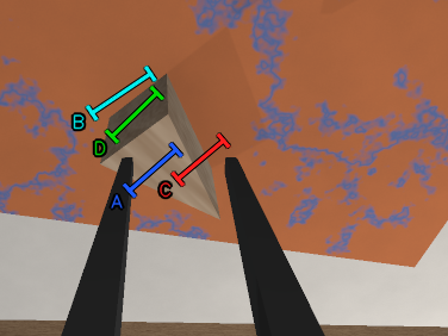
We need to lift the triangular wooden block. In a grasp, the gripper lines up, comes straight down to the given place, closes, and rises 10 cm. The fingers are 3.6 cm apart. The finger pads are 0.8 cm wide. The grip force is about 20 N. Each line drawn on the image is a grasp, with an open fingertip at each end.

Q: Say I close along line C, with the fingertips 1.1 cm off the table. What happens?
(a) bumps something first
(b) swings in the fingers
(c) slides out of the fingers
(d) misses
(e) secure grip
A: e
